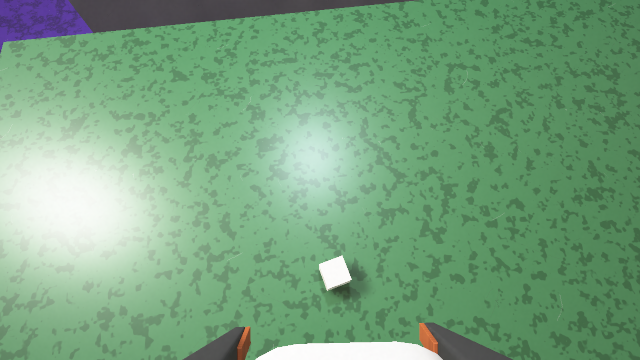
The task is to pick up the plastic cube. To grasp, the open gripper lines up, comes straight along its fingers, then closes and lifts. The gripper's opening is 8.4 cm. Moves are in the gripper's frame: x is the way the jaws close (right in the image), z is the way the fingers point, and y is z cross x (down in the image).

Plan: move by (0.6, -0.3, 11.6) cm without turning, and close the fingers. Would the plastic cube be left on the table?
No
